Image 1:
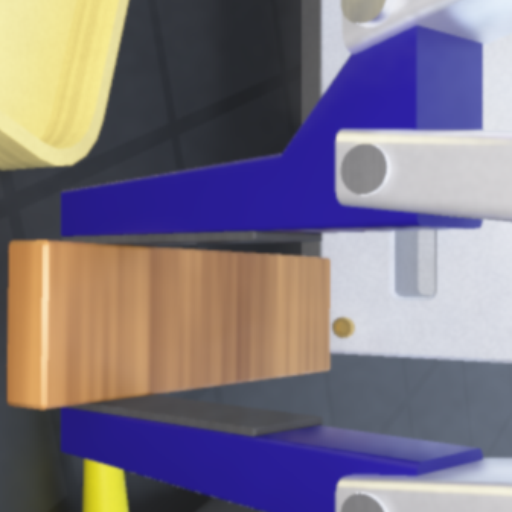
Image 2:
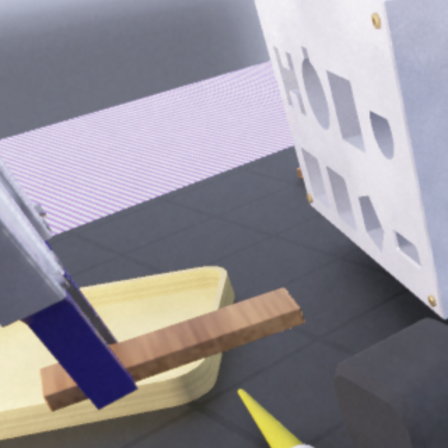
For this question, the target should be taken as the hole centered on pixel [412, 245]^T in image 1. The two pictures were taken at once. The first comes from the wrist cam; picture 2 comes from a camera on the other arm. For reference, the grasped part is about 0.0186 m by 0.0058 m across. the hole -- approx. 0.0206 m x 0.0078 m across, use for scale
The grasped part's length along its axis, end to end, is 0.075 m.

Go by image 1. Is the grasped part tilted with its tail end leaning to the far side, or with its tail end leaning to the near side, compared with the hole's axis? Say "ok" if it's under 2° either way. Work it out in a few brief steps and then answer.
Tip at (314, 313)
50 mm back along its center line: (149, 319)
If it were straight, that would be at (154, 327)
The difference has a component of 4.8 px to the far side
At about 6.67 px/mm, that's 4.8 / 6.67 = 0.7 mm
Its tail end leans asin(0.7 / 50) = 1° that way, so its tip points to the near side
So: ok
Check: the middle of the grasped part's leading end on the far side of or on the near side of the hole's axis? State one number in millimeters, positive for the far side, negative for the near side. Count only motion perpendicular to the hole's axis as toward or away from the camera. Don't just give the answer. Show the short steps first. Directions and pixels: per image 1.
Image 1: tip at (314, 313), hole at (412, 245)
Image 2: tip at (294, 304), hole at (406, 249)
Let g be the gap along the axis, d the offset away from image 1's camera, and s the offset downward in image 1
s ≈ 12.1 mm
In image 1 it looks 14.4 mm out along the axis: 0.31 g + 0.95 d - 0.08 s = 14.4
In image 2 it looks 40.1 mm out along the axis: 0.95 g + 0.12 d - 0.28 s = 40.1
Solving: g = 45.6 mm, d = 1.3 mm
So: +1.3
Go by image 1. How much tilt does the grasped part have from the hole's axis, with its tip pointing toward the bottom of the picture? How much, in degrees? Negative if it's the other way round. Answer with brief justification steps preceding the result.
Tip at (314, 313)
50 mm back along its center line: (149, 319)
If it were straight, that would be at (154, 327)
The difference has a component of 7.6 px toward the top of the picture
At about 7.72 px/mm, that's 7.6 / 7.72 = 1.0 mm
Its tail end leans asin(1.0 / 50) = 1° that way, so its tip points toward the bottom of the picture
So: +1
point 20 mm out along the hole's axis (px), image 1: (375, 243)
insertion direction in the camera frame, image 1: [0.65, 0.00, 0.76]
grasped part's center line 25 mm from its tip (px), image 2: (217, 331)
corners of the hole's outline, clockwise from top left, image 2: (393, 230), (416, 248), (420, 268), (397, 250)
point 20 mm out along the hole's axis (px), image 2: (354, 266)
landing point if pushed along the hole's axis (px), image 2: (421, 262)
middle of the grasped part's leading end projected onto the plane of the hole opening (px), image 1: (408, 305)
